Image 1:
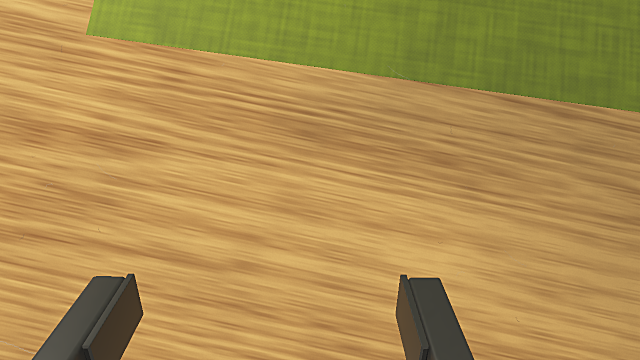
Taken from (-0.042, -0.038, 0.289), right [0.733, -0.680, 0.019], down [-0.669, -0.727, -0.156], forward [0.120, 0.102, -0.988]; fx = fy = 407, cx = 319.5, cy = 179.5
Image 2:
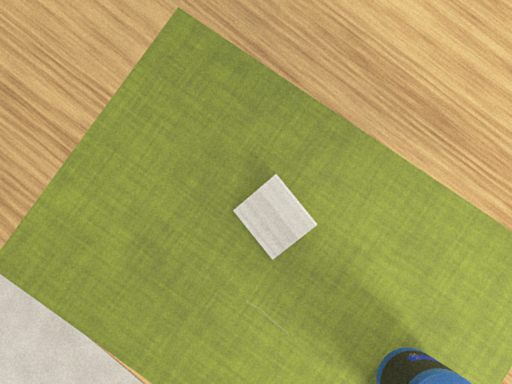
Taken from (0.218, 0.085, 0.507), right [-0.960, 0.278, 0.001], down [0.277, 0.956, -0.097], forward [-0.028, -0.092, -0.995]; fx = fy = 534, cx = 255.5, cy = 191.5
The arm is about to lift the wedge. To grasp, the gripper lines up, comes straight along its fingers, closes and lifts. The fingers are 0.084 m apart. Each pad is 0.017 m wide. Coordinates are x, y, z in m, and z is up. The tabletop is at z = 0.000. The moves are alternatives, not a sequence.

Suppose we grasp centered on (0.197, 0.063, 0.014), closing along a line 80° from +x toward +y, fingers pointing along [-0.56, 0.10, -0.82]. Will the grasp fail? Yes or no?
Yes

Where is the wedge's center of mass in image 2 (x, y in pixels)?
(279, 213)

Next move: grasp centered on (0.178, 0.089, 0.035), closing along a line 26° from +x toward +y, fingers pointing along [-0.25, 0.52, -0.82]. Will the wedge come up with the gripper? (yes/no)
no
